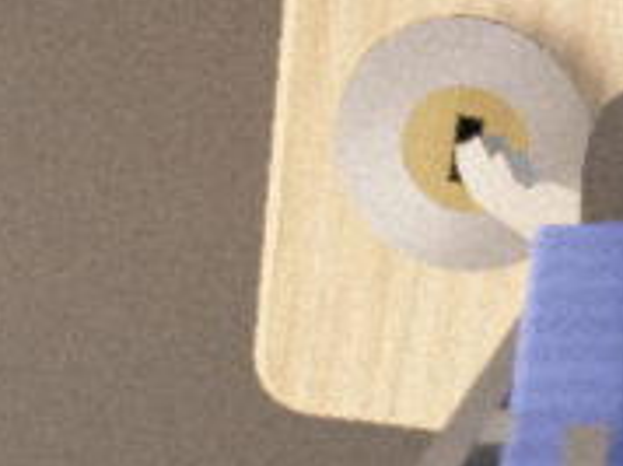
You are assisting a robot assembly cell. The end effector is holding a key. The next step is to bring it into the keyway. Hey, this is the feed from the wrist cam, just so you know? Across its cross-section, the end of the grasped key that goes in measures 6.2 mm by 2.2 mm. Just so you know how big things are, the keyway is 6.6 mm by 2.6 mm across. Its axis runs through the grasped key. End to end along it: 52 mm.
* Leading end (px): (469, 154)
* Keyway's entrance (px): (466, 150)
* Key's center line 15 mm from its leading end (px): (536, 197)
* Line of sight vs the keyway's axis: 10°

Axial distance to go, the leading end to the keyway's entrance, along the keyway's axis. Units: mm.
Unclear from nearly end-on: probably 4 to 17 mm. A side view would settle it.
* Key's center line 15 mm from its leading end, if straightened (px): (470, 189)
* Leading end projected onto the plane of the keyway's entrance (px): (468, 139)

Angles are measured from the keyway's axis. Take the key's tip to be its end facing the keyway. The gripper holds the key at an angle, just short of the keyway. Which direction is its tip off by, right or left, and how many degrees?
Left, 20 degrees

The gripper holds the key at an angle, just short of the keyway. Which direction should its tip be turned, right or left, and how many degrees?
Right, 20 degrees

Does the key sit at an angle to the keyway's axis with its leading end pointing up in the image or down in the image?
Up

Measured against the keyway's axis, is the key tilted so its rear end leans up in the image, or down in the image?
Down

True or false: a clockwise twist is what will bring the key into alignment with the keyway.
True

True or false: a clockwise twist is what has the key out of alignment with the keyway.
False

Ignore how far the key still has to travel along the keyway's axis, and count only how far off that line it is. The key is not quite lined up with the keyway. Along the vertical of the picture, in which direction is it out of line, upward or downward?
Upward

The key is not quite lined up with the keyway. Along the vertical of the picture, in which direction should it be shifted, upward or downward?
Downward
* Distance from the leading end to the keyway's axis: 1 mm
